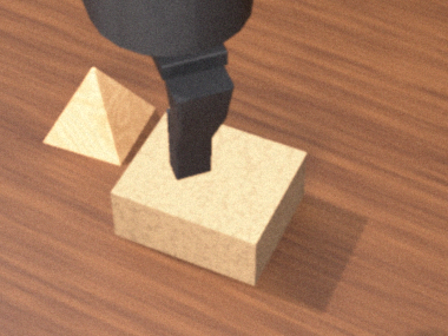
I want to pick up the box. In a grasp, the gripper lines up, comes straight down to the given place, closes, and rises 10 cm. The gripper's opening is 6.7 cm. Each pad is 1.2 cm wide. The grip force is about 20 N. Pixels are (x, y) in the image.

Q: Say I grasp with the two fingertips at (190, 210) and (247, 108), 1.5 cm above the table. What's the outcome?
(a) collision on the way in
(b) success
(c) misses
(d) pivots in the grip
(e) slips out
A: a
